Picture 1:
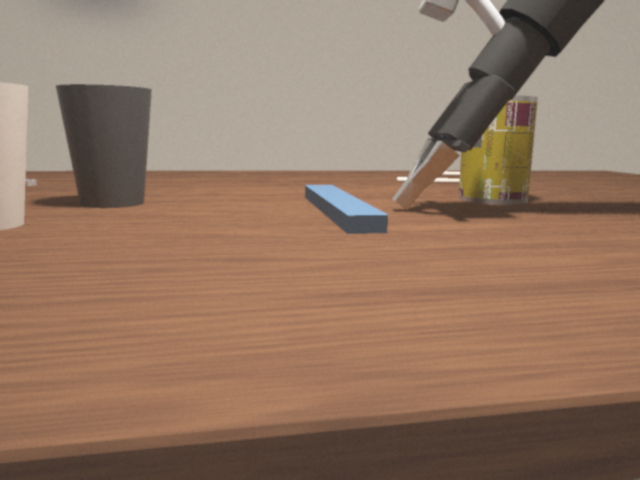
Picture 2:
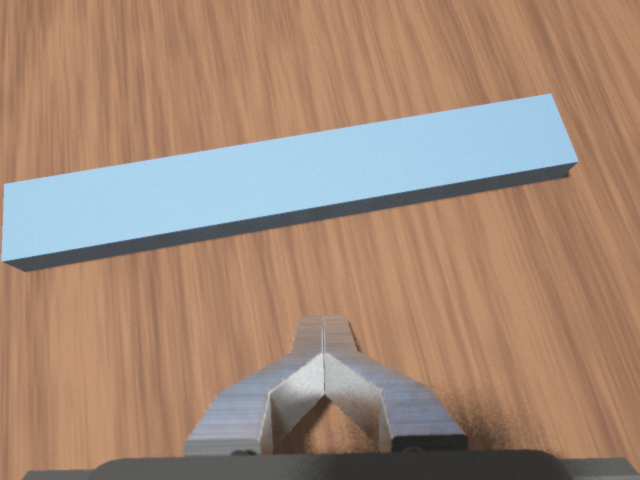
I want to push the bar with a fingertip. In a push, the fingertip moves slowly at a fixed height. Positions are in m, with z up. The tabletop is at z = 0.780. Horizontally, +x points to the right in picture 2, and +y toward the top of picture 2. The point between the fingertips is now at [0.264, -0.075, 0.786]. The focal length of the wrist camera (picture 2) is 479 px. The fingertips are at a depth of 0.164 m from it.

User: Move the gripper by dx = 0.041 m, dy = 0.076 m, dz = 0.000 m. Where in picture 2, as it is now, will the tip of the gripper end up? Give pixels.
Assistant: [426, 141]

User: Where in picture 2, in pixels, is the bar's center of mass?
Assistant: [293, 181]

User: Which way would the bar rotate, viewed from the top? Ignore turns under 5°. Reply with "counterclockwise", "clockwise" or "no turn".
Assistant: counterclockwise

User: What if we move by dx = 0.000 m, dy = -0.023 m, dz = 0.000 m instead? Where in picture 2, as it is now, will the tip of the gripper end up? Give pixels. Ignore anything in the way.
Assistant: [323, 405]

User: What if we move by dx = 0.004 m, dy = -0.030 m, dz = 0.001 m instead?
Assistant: [335, 430]
